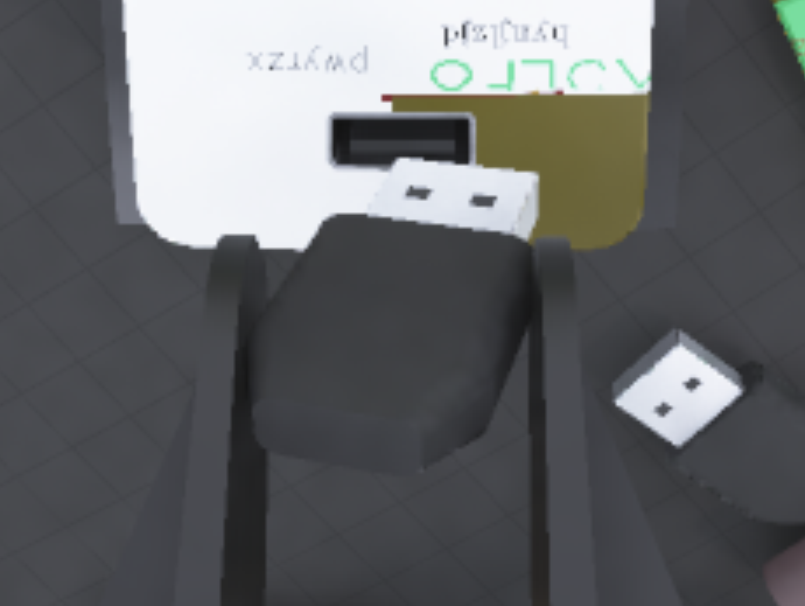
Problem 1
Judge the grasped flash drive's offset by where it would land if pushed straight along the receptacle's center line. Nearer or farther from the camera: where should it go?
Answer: farther

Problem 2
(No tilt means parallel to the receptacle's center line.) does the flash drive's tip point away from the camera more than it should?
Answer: no

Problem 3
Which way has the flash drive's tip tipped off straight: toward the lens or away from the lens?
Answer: Toward the lens, by 3°.

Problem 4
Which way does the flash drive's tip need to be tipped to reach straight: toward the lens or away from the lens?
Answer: Away from the lens, by 3°.

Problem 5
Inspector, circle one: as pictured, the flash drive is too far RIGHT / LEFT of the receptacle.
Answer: Right

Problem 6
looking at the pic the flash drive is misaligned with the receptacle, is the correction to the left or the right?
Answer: to the left

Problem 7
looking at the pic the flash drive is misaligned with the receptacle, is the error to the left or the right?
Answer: to the right

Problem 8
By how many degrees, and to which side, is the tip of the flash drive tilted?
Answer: 14° to the right

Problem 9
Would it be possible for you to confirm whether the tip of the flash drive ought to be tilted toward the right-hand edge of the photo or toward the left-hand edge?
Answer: It ought to be tilted toward the left-hand edge.

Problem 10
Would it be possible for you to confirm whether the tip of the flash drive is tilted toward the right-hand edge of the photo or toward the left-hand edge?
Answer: It is tilted toward the right-hand edge.
